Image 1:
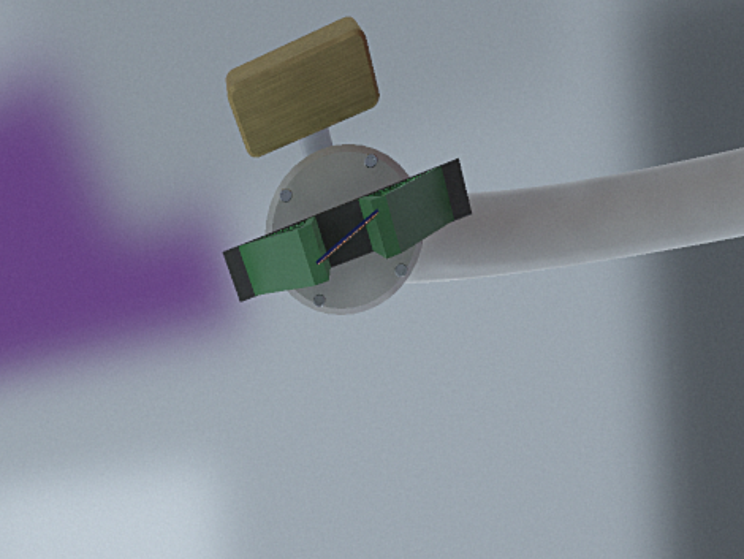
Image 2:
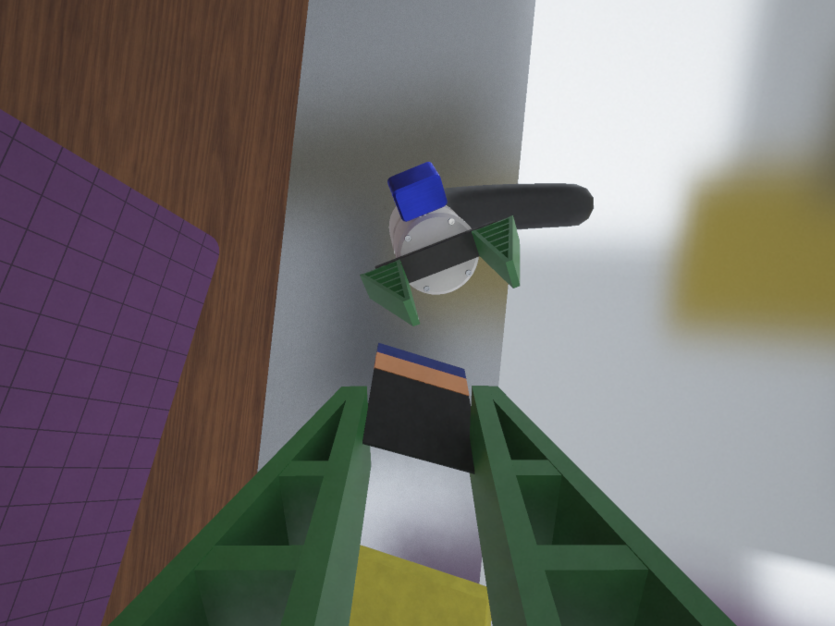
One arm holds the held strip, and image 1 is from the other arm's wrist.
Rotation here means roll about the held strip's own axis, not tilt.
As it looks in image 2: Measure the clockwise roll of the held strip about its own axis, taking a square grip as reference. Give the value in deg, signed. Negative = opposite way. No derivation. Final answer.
19.8
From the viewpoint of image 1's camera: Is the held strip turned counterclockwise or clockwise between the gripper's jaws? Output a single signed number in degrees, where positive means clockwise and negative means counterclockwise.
-19.8
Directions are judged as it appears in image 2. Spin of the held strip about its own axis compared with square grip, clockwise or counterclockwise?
Clockwise
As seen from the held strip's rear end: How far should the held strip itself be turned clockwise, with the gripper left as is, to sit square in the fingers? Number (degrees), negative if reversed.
-19.8
